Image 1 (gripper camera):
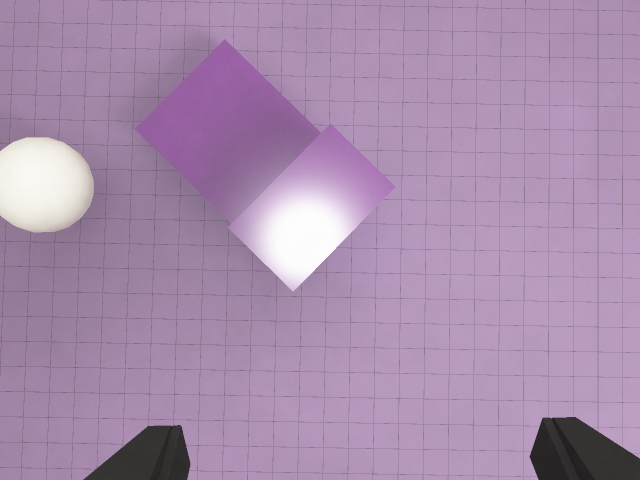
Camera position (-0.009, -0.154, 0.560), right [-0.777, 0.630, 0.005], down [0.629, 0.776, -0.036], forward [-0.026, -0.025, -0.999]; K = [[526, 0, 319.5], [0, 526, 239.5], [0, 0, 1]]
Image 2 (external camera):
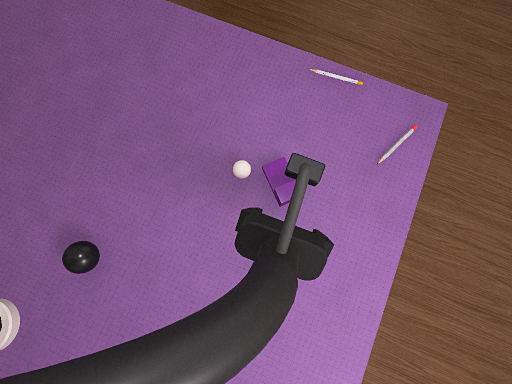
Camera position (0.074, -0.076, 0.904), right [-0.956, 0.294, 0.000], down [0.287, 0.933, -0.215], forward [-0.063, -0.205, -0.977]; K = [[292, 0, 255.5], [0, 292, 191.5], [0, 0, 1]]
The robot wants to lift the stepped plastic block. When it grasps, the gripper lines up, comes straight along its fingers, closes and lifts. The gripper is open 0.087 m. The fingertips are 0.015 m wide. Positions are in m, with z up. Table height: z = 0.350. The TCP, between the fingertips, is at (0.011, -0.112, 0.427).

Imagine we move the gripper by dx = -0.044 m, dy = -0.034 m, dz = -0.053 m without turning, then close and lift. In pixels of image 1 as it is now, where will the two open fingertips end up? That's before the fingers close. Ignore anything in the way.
(261, 236) and (507, 231)

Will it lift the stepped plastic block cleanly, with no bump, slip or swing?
No

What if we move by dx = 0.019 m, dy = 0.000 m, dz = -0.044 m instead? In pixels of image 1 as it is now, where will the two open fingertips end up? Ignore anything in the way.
(174, 434) and (437, 428)

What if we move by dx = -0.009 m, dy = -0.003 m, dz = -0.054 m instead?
(239, 368) and (486, 363)

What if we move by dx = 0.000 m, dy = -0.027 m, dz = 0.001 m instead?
(116, 359) and (467, 352)
